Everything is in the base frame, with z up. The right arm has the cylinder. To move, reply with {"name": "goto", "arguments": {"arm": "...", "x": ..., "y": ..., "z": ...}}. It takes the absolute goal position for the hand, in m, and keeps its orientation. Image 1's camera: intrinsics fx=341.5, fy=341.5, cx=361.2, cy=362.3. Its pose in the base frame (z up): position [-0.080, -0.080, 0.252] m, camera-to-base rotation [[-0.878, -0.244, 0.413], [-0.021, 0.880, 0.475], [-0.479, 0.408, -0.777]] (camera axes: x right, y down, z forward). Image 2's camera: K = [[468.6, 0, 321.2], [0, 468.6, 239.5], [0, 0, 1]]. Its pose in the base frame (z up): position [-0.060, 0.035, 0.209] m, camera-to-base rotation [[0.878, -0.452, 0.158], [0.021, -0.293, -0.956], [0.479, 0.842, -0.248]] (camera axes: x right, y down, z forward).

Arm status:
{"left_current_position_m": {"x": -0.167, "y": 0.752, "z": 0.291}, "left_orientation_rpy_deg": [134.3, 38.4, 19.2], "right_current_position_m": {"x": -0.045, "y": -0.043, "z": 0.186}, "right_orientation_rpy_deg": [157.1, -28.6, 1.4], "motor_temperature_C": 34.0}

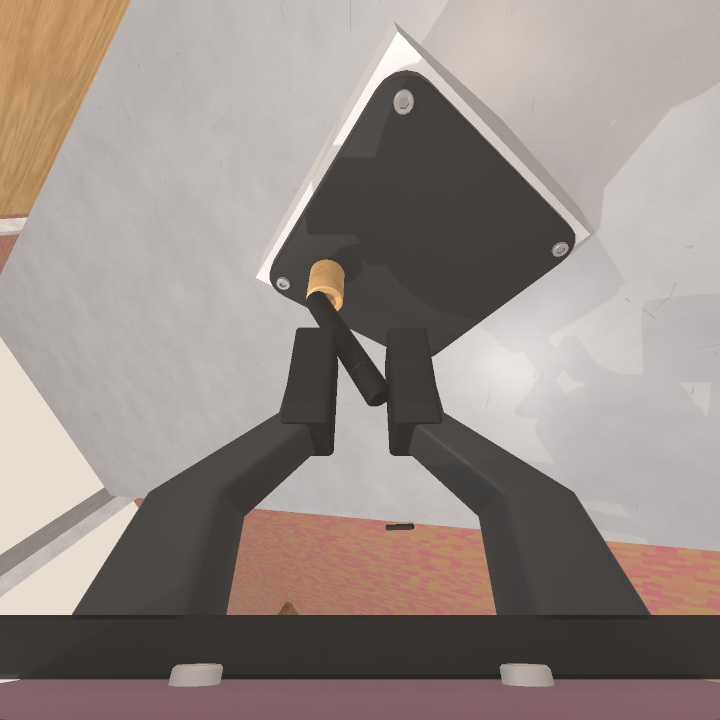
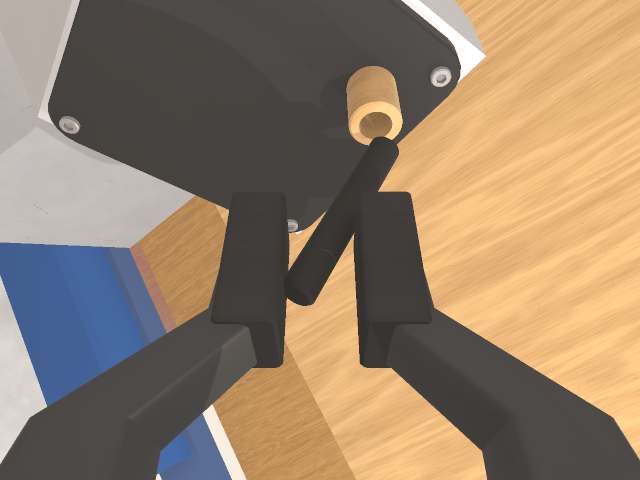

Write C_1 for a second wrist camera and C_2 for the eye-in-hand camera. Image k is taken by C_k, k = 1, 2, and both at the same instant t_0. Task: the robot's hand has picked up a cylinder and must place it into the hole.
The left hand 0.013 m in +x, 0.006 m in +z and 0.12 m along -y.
{"name": "goto", "arguments": {"arm": "left", "x": -0.154, "y": 0.632, "z": 0.297}}
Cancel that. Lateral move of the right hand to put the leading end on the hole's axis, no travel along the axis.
{"name": "goto", "arguments": {"arm": "right", "x": -0.046, "y": -0.040, "z": 0.184}}
